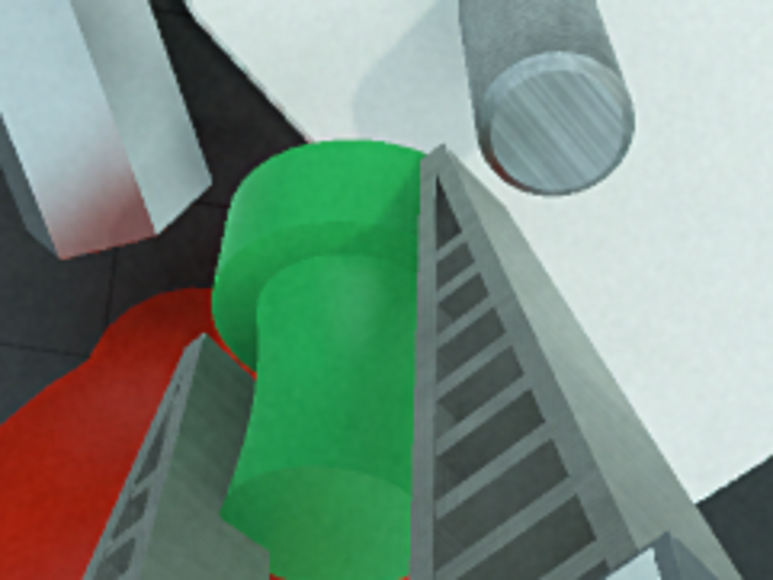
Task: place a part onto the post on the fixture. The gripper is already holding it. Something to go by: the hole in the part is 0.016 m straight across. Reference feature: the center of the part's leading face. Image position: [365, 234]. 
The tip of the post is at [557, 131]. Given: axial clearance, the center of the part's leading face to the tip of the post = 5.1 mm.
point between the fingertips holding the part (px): [342, 279]
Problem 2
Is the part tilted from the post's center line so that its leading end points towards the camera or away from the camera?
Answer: towards
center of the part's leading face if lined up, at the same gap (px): [562, 154]
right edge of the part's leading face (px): [502, 232]
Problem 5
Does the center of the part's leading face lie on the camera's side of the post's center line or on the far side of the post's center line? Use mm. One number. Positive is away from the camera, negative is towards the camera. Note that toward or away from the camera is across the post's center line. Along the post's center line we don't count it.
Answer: 6
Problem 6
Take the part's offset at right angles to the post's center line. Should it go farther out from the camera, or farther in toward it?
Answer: Farther in toward the camera, 6 mm.
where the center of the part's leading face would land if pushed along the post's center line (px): [365, 210]
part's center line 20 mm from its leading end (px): [343, 405]
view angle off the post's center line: 25.5°
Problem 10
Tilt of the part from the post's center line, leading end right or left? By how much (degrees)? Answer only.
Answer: 8.2° right
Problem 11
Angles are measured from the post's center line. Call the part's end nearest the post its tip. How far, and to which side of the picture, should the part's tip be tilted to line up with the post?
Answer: 8.2° to the left
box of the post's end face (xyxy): [491, 70, 623, 190]
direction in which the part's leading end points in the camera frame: [0.09, -0.69, 0.72]
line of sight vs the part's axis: 48.1°
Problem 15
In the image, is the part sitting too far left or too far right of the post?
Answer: Left
